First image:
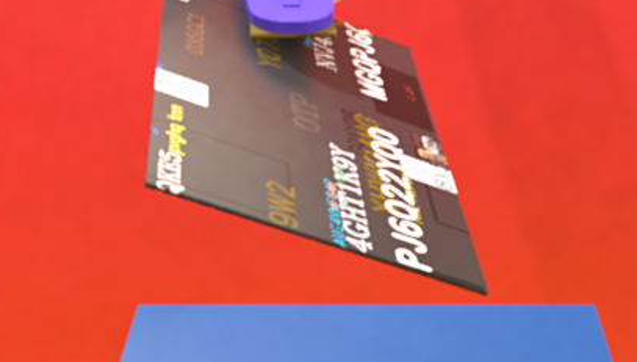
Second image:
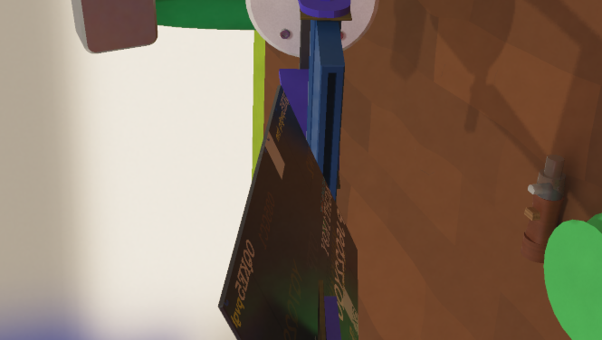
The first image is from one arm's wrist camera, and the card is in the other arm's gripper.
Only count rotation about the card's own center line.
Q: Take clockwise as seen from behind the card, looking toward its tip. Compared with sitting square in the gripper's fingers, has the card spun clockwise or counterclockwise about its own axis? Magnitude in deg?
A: Counterclockwise, 23.1°

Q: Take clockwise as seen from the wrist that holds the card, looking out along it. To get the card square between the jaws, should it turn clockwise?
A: Yes

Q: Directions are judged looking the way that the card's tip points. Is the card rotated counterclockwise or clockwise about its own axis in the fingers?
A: Counterclockwise
